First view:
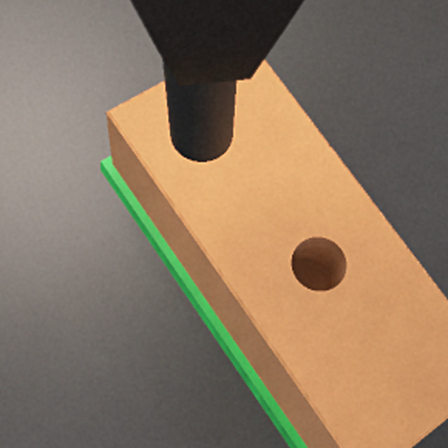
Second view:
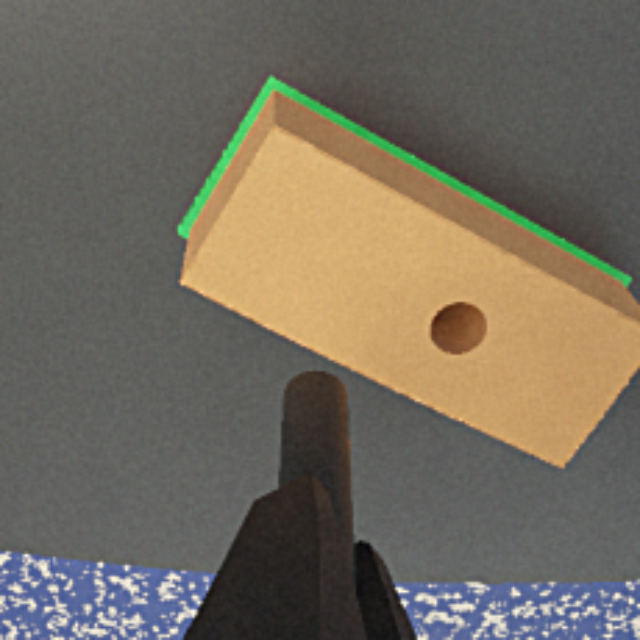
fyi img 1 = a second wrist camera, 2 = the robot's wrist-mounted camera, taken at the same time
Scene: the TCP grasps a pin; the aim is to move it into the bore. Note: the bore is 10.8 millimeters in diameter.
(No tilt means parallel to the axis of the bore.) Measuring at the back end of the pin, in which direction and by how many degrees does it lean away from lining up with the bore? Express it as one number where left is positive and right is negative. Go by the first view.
+3°
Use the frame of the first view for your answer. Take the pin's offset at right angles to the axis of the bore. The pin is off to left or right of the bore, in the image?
Left
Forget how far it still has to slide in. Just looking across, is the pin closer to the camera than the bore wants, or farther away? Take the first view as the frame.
farther away
